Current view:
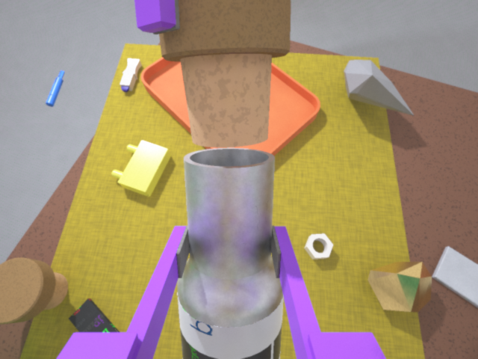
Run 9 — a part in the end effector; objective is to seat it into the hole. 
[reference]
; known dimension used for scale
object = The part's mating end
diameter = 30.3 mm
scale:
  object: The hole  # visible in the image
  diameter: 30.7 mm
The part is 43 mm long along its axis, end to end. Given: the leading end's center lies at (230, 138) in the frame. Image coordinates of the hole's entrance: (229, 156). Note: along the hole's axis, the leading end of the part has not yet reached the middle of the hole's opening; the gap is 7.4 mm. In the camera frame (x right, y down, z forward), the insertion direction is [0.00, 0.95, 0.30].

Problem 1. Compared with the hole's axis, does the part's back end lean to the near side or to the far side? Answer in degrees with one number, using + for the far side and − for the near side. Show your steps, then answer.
If it were straight, the part would be seen about 81° from end-on
It's seen about 78° from end-on
Its back end leans 81 - 78 = 3° to the near side, so its leading end points to the far side
So: -3

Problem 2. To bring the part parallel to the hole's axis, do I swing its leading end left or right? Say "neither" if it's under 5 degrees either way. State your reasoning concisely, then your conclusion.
Leading end at (230, 138)
30 mm back along its center line: (225, 50)
If it were straight, that would be at (229, 50)
The difference has a component of 3.6 px left
At about 2.96 px/mm, that's 3.6 / 2.96 = 1.2 mm
Its back end leans asin(1.2 / 30) = 2° that way, so its leading end points right
So: neither
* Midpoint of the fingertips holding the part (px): (220, 42)
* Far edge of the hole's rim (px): (229, 148)
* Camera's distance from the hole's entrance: 10.8 cm
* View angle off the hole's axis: 77 degrees
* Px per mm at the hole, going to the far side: 0.6
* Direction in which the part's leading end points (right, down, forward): [0.04, 0.94, 0.34]
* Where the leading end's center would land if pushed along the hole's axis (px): (230, 158)
